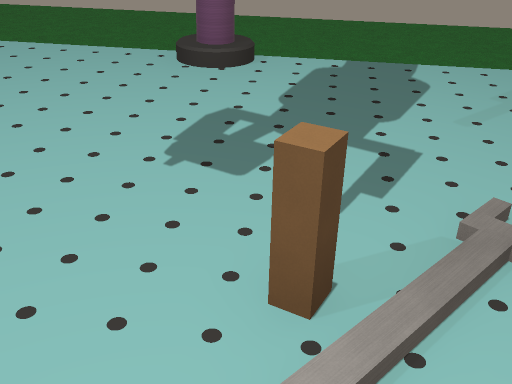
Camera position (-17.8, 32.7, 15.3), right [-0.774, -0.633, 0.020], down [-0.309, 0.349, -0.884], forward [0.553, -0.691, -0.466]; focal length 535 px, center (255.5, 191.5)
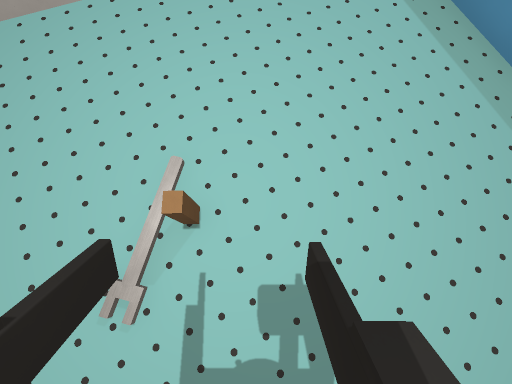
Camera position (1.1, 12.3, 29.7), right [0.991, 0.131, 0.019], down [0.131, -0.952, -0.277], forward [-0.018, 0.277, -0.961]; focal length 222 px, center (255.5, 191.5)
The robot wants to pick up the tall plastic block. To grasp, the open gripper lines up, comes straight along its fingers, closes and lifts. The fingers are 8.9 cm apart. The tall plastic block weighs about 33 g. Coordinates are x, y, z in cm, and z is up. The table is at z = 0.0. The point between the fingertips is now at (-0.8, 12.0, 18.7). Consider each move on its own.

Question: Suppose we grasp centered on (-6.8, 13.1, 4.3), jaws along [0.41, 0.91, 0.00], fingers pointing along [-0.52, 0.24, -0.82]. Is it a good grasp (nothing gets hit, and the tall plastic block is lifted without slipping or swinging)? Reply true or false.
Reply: false

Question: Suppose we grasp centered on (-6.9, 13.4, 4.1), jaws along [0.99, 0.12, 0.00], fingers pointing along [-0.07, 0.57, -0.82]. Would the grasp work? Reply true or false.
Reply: false

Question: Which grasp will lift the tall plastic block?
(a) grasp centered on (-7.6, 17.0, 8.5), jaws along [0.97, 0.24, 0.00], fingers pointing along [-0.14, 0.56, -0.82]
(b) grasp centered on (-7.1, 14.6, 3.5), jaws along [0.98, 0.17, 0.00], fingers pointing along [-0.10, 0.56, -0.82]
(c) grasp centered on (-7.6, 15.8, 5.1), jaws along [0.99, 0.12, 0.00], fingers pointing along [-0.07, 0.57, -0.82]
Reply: (c)
